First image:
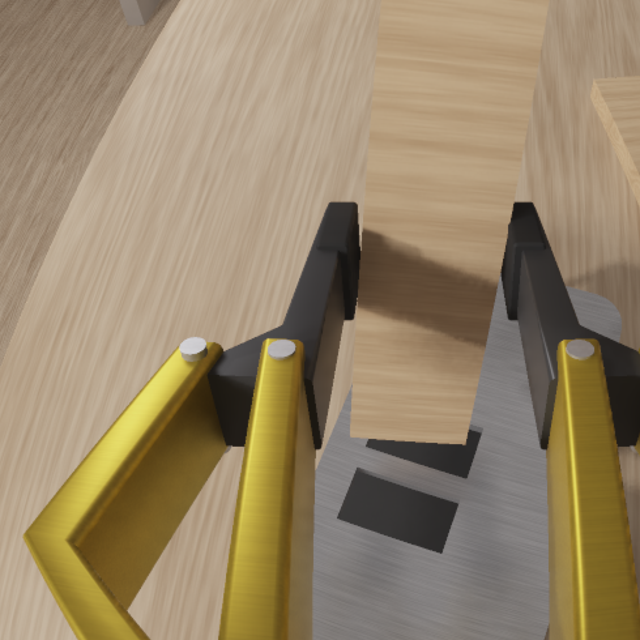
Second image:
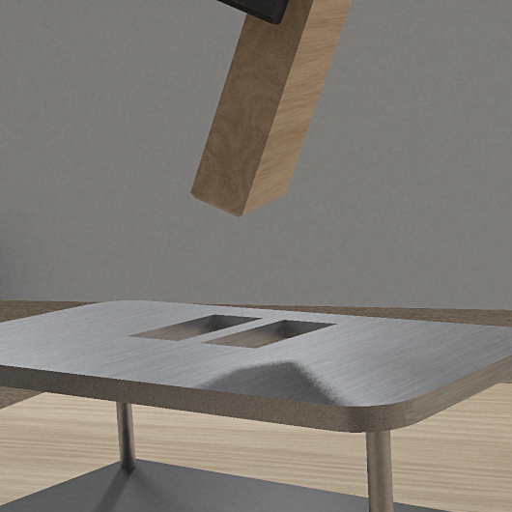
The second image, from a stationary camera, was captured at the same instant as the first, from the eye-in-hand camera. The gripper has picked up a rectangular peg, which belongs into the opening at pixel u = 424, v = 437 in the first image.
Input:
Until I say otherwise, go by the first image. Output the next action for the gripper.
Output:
Swing the rectangular peg's tail end 8 deg left and 24 deg toward the camera, pivoting on its tip. Roll it 18 deg clockwise, as seen from its tail end. Shift the rectangular peg 5.0 mm right and 8.5 mm away from the camera. Then guide it straight in.
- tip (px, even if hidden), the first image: (407, 424)
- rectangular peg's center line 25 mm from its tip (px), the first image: (416, 357)
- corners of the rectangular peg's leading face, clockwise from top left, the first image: (356, 405), (457, 412), (460, 444), (354, 437)
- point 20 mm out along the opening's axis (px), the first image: (424, 416)
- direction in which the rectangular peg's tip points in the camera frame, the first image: [-0.11, 0.86, 0.49]
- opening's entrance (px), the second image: (271, 333)
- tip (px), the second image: (238, 197)
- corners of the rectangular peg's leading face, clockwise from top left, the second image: (195, 197), (239, 179), (279, 196), (238, 217)
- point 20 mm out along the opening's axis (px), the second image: (267, 260)
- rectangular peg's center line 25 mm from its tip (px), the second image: (266, 112)
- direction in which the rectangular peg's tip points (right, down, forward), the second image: [-0.36, 0.88, 0.30]
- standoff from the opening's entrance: 36.8 mm
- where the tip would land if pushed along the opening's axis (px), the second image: (246, 329)
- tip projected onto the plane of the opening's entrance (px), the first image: (410, 462)
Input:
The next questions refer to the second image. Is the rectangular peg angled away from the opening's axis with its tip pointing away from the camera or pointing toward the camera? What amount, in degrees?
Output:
16 deg away
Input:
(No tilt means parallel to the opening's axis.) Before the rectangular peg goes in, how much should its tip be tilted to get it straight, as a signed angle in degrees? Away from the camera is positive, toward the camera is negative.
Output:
-16°
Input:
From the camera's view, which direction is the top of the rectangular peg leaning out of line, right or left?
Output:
Right
